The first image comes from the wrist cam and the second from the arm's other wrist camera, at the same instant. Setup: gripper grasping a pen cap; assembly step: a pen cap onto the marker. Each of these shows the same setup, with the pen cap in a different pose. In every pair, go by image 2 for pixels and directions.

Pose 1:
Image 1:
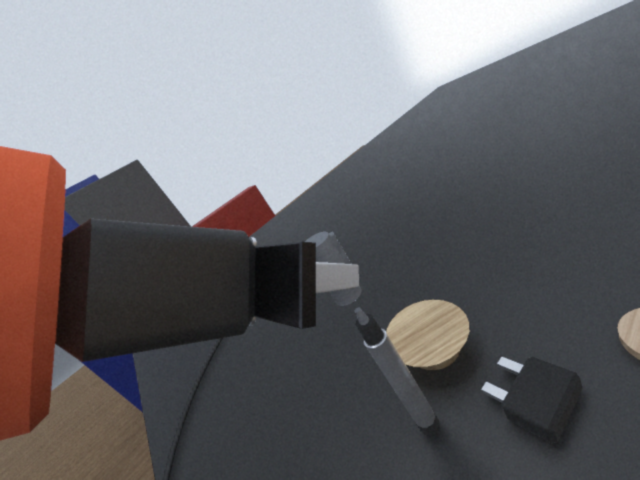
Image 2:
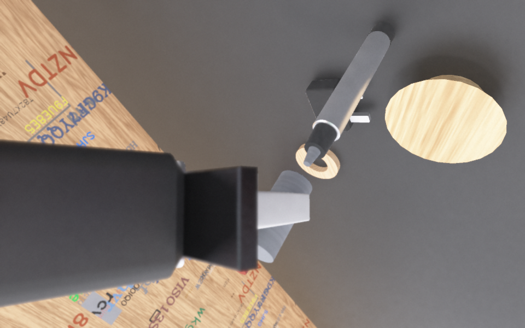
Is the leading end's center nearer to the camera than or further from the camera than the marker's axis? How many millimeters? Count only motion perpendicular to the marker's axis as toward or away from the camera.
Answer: 0.0 mm
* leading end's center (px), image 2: (296, 181)
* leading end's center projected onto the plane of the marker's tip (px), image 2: (306, 164)
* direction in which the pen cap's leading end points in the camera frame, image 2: [0.48, -0.72, 0.50]
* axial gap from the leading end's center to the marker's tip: 10.8 mm

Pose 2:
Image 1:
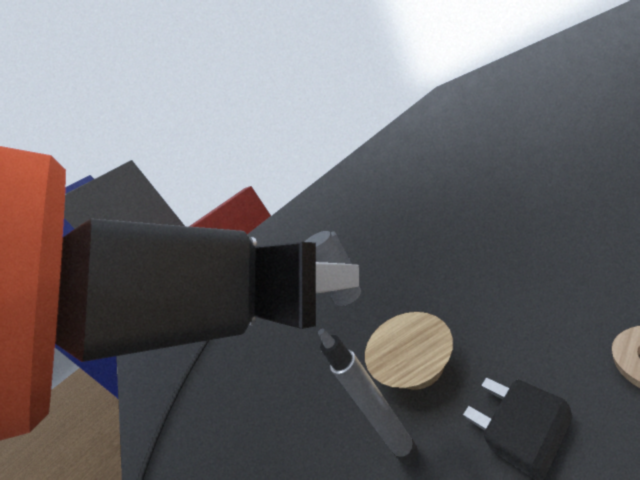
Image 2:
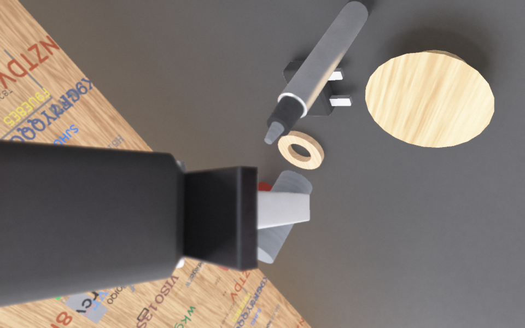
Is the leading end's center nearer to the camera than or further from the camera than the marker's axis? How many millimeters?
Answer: further, 14.4 mm
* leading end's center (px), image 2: (296, 181)
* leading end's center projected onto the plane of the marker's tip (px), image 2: (297, 180)
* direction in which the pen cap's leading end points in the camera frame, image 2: [0.48, -0.74, 0.46]
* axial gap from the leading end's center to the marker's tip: 0.6 mm

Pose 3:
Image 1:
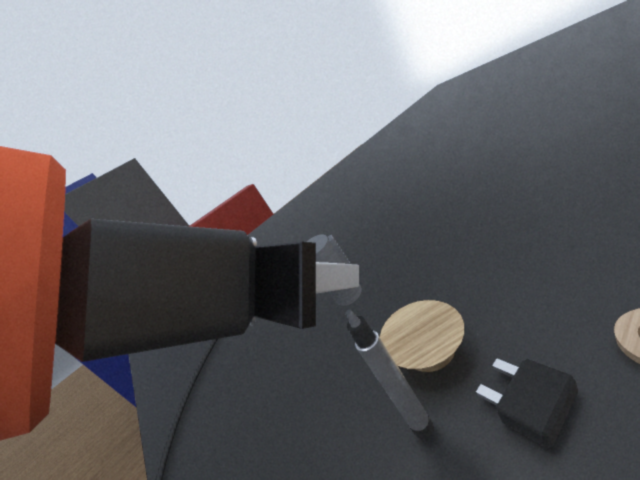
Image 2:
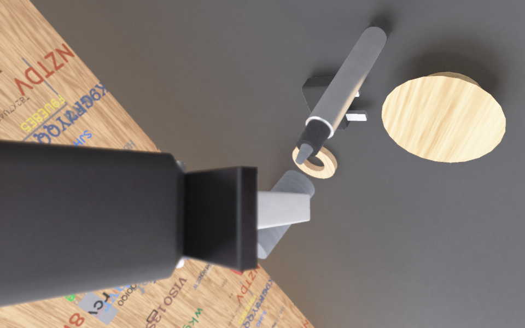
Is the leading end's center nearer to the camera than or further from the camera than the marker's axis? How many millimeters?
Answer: further, 3.8 mm
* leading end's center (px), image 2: (299, 182)
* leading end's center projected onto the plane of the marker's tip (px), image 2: (306, 171)
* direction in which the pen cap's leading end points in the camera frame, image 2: [0.58, -0.64, 0.50]
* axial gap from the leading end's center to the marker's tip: 6.8 mm

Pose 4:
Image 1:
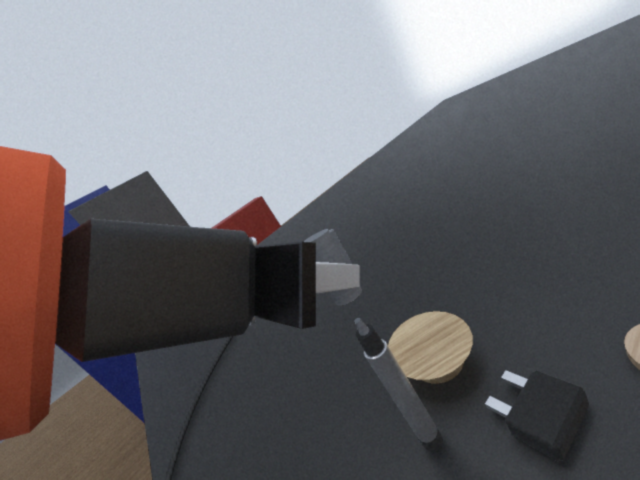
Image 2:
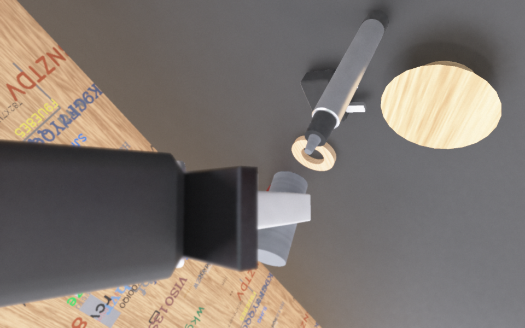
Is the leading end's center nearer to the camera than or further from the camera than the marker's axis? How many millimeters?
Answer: further, 3.0 mm
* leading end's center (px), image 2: (290, 180)
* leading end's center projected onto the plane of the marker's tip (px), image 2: (304, 154)
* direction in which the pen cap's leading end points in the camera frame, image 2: [0.30, -0.80, 0.52]
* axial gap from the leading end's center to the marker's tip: 16.1 mm

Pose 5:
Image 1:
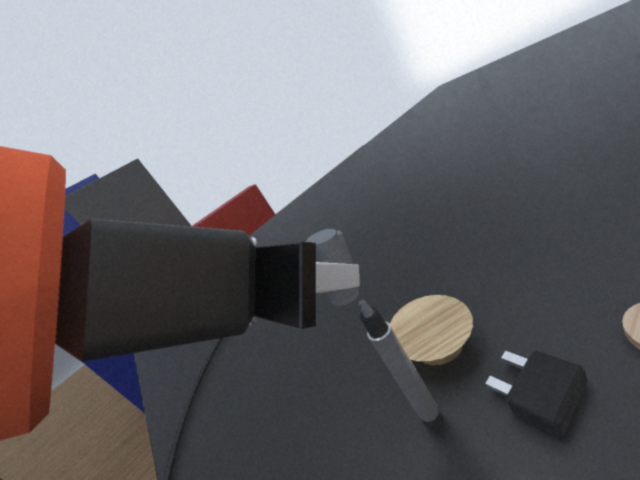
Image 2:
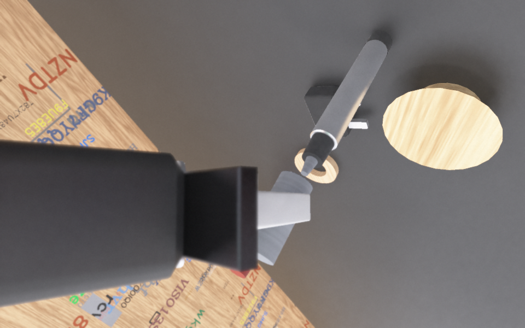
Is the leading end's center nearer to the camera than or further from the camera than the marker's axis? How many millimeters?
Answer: nearer, 5.9 mm
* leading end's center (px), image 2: (296, 180)
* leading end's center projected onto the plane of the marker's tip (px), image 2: (305, 166)
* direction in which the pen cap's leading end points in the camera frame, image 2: [0.48, -0.80, 0.36]
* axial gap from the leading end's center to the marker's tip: 8.7 mm

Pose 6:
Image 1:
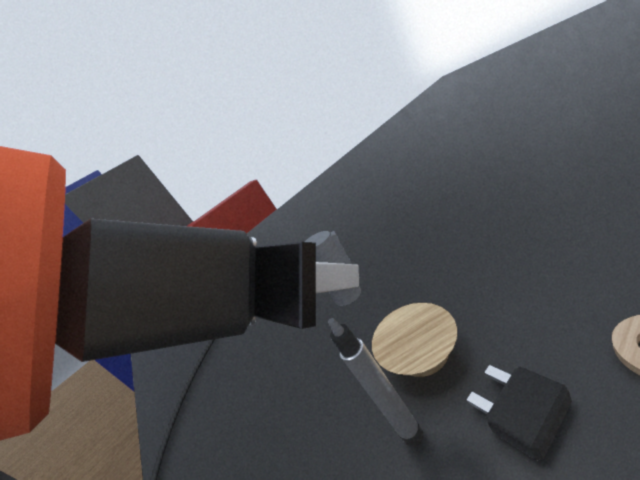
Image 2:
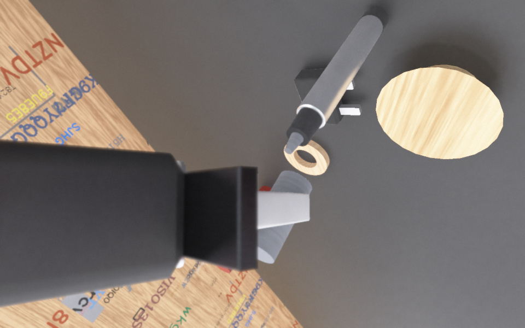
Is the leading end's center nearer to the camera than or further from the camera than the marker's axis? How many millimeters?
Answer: further, 11.7 mm
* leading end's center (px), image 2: (296, 181)
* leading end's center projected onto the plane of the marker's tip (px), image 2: (299, 175)
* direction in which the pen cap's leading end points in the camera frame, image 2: [0.47, -0.74, 0.48]
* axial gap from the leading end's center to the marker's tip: 3.4 mm
